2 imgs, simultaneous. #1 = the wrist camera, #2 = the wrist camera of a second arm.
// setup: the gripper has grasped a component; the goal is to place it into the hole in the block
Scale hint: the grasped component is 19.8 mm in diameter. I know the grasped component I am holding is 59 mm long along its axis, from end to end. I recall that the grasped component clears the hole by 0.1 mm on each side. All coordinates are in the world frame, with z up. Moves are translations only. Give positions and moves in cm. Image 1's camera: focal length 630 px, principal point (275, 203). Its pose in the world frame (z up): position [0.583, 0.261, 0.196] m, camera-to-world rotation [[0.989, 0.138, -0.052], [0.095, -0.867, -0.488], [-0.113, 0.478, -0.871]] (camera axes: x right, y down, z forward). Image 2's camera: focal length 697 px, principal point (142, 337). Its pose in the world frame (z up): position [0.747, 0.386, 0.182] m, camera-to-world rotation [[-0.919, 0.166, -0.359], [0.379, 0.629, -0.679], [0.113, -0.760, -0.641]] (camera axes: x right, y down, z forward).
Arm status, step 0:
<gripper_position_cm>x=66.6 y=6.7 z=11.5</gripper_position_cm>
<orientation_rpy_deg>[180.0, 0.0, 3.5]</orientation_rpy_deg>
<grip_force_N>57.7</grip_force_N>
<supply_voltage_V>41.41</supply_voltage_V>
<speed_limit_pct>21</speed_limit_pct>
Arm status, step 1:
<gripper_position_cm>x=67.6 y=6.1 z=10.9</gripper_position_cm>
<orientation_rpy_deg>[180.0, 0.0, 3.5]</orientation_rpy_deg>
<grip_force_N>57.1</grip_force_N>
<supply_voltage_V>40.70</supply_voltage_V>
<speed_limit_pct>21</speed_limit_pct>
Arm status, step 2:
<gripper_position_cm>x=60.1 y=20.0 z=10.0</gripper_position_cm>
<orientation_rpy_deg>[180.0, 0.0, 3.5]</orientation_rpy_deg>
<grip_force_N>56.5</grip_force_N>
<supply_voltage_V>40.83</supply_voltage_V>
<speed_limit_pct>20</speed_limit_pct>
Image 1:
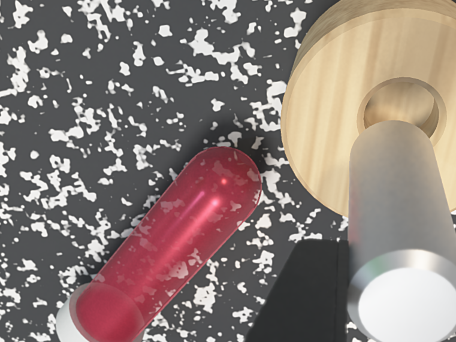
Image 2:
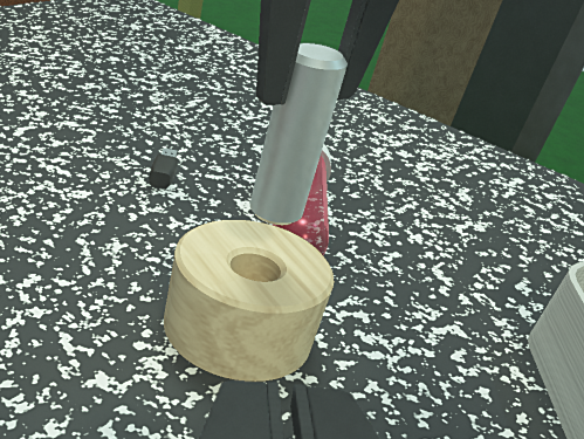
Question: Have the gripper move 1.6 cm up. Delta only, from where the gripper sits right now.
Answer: x=0.0 y=0.0 z=1.6

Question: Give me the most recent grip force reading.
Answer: 56.5 N
